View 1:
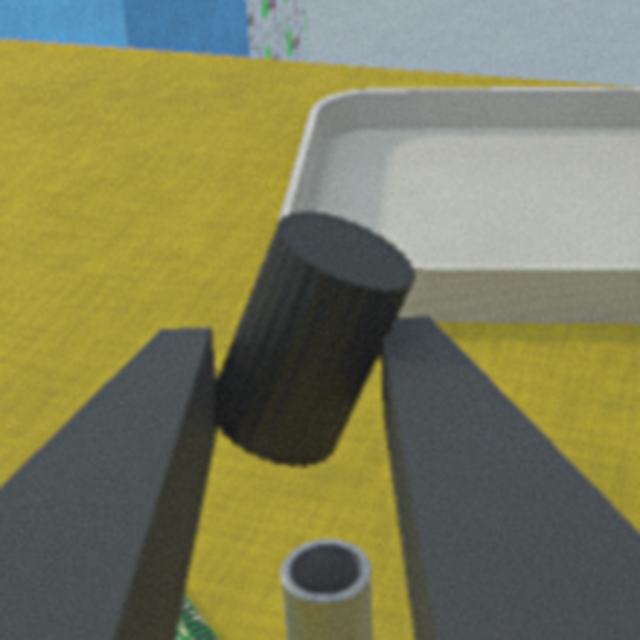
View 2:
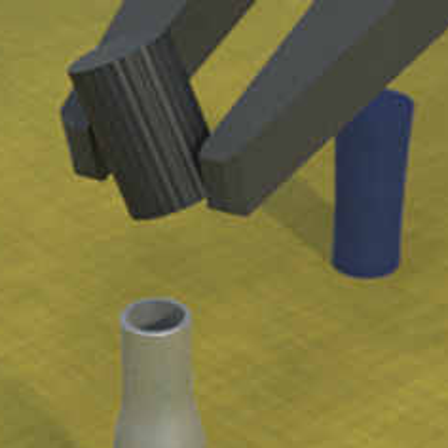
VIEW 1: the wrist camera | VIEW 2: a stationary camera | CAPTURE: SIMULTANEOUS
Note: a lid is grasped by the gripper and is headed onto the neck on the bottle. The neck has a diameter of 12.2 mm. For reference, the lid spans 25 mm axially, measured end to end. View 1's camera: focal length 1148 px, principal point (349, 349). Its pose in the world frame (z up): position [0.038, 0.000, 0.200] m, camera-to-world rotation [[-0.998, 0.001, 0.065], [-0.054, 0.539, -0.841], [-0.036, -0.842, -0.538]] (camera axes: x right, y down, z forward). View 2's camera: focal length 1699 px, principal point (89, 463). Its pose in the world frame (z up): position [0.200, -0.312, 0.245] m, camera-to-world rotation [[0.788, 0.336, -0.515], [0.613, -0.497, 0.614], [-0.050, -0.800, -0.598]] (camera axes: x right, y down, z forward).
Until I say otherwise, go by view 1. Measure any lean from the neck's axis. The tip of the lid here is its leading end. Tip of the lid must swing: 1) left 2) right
2
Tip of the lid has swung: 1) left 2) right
1
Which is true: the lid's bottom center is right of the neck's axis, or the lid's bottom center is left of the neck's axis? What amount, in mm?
Left, 5.4 mm
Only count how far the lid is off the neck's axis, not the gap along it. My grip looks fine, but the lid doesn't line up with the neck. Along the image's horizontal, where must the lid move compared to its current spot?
To the right of it.
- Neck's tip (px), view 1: (325, 568)
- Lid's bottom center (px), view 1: (272, 423)
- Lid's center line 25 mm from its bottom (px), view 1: (346, 252)
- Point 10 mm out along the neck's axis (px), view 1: (322, 512)
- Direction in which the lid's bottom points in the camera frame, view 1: [-0.37, 0.81, 0.46]
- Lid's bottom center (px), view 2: (179, 195)
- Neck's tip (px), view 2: (155, 315)
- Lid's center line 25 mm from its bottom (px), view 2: (117, 51)
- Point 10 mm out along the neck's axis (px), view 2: (153, 264)
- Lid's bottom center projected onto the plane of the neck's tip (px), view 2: (181, 324)
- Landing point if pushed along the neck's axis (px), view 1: (285, 568)
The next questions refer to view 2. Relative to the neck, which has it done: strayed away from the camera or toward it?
toward
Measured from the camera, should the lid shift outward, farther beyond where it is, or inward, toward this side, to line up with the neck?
Outward
